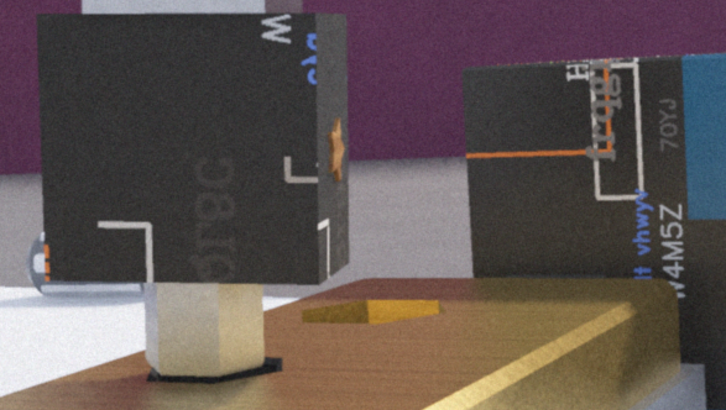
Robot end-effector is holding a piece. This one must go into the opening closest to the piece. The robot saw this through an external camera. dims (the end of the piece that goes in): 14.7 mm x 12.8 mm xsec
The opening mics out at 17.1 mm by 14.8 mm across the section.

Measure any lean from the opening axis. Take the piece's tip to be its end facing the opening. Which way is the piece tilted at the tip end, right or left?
Left

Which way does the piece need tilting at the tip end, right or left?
Right

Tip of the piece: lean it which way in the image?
Right

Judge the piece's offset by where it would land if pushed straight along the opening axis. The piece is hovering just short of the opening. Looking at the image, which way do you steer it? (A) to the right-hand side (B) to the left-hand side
A

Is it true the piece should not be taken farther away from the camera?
No

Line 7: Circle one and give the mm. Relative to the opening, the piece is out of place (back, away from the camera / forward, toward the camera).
Forward, toward the camera, 2 mm
